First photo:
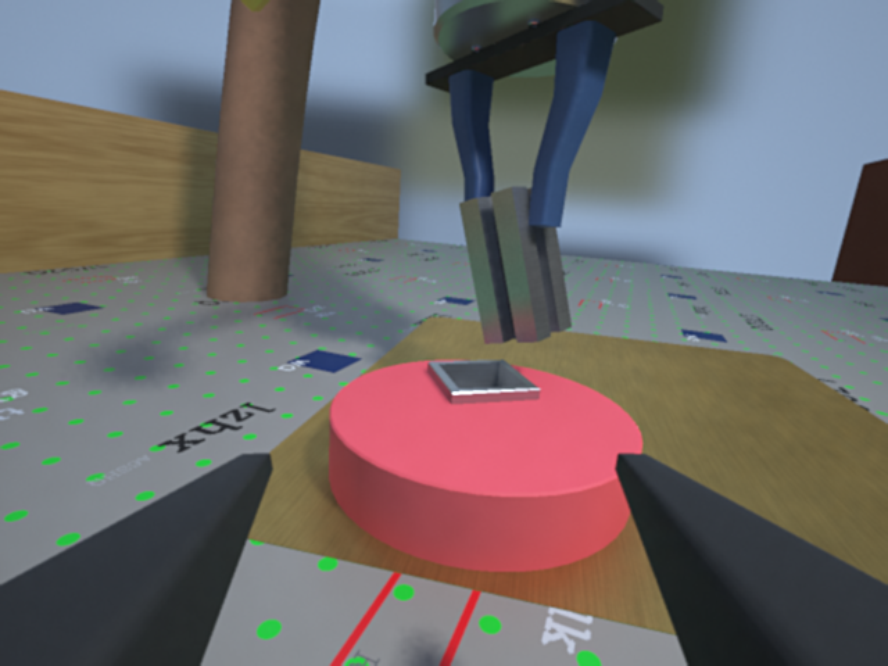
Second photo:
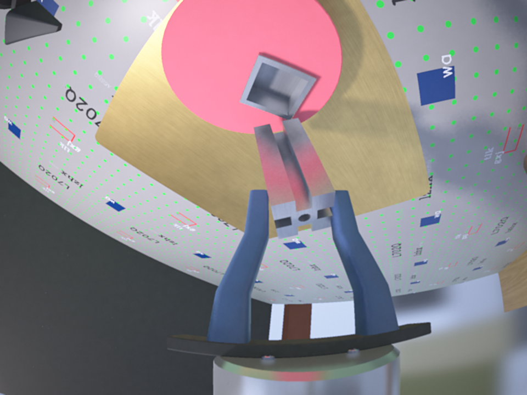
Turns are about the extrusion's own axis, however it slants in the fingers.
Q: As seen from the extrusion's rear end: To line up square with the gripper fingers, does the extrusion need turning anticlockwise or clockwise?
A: clockwise
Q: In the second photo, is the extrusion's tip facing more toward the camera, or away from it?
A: away
